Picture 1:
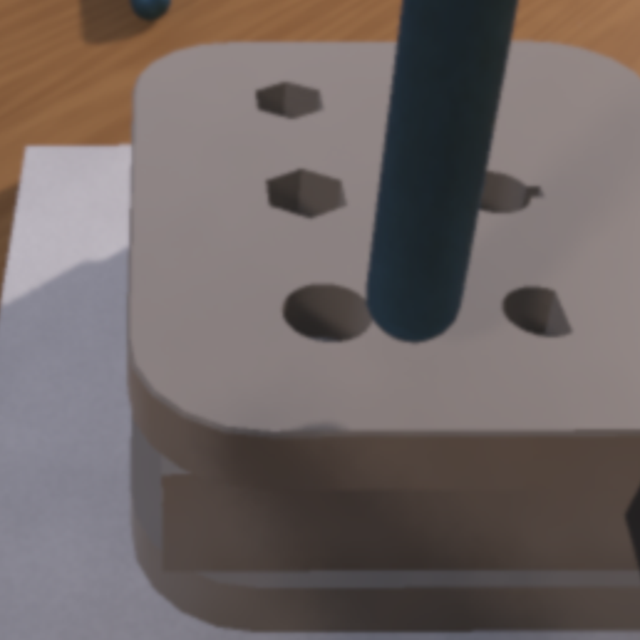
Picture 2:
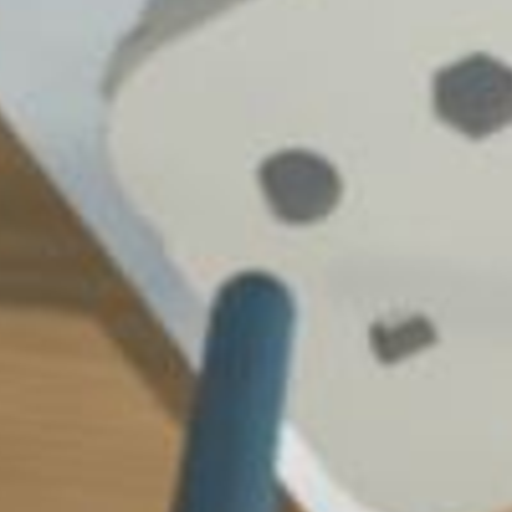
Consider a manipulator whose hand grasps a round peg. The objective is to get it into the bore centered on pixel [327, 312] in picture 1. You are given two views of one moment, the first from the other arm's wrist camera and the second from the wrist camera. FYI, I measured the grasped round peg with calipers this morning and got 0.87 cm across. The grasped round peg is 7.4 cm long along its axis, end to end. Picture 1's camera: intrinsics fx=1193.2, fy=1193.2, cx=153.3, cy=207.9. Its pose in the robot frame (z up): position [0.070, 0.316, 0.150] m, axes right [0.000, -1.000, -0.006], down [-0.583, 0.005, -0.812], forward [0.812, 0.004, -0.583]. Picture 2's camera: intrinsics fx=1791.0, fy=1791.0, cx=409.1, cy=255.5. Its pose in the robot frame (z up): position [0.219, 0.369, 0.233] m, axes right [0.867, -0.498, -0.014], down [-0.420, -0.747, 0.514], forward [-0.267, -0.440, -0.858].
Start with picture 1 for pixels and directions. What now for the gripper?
Move the round peg 7.9 mm left and 6.7 mm farther from the camera. Then guide it straight in.
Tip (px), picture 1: (407, 330)
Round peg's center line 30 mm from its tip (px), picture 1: (452, 43)
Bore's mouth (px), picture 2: (297, 187)
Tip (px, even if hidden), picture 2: (257, 290)
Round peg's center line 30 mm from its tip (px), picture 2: (228, 468)
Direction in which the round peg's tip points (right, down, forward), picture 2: [0.01, -0.51, 0.86]
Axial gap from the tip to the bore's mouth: 4.9 mm
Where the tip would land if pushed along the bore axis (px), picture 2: (261, 265)
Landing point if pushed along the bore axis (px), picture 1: (401, 368)
